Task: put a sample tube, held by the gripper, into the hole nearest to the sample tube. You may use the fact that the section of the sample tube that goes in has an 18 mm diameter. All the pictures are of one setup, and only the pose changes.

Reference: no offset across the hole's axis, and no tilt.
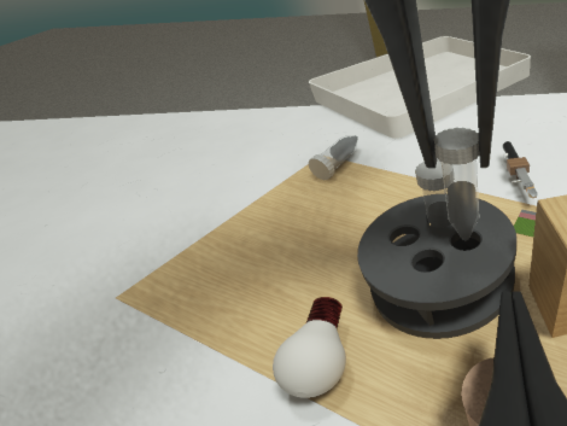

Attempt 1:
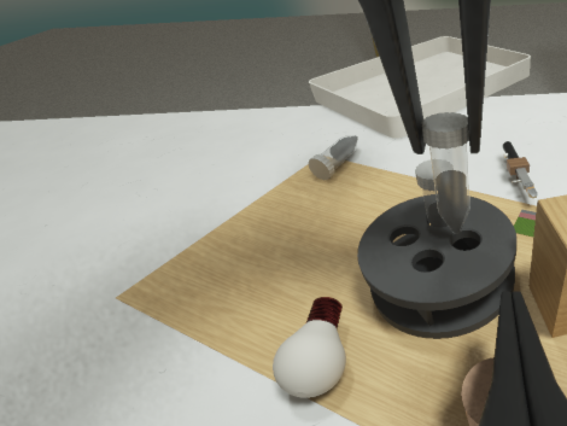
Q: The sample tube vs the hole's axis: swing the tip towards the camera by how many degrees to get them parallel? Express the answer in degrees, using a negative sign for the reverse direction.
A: -2.4
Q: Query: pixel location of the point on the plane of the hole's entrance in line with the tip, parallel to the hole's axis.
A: (457, 243)

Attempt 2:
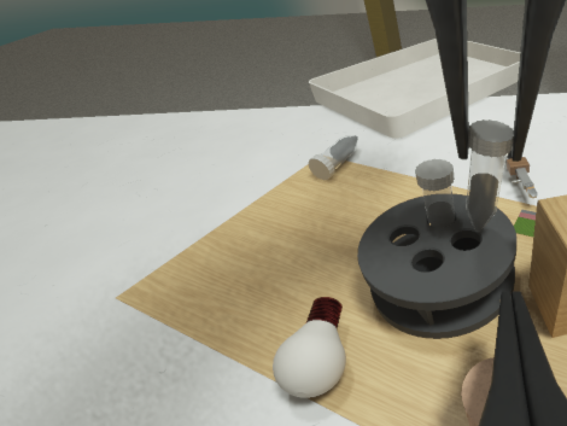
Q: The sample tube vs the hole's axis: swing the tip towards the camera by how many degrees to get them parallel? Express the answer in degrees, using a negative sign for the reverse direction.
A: 1.4
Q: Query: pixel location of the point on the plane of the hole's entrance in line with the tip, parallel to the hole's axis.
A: (478, 232)

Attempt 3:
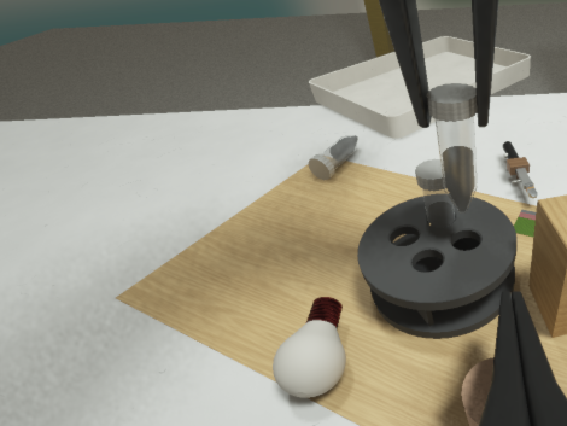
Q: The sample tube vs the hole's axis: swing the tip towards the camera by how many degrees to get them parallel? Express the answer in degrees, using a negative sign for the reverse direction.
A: 0.0
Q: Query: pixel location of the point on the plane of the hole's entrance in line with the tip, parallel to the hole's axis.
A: (465, 239)

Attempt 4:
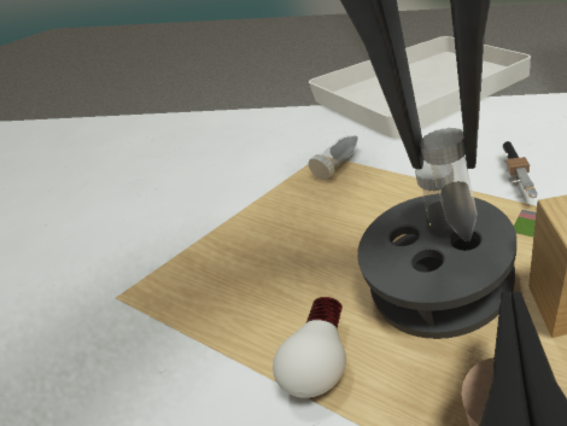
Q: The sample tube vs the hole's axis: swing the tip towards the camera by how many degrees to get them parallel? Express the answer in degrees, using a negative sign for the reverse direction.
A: -1.7
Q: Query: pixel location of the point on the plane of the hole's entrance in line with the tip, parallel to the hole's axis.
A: (467, 241)

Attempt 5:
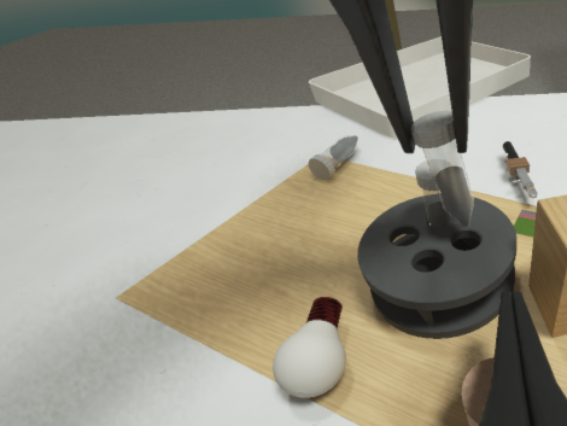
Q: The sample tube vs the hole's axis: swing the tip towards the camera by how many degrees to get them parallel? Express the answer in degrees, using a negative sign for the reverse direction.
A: -2.1
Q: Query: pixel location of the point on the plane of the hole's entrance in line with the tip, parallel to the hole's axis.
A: (466, 236)

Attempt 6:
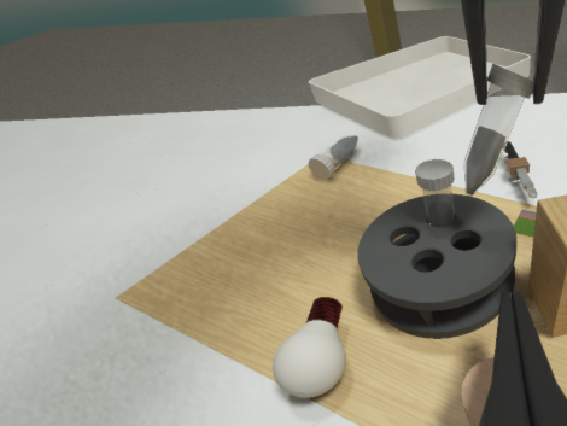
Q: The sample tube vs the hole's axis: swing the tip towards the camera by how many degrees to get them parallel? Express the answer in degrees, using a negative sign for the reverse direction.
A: -14.4
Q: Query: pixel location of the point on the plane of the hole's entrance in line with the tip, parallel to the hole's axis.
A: (471, 232)

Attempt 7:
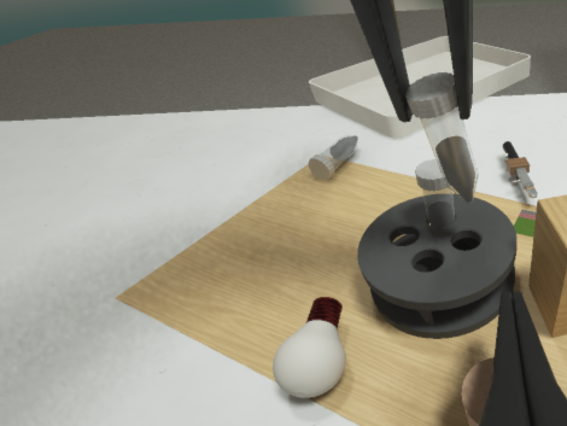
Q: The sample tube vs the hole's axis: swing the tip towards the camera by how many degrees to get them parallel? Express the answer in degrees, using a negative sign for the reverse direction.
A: 5.0
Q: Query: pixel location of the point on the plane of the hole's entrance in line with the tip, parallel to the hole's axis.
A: (472, 238)
